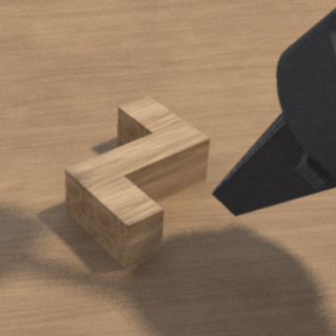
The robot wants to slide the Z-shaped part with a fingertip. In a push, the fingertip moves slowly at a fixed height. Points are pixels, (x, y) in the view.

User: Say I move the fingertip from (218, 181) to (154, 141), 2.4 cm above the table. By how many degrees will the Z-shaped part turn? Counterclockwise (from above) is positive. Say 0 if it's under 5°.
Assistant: 28
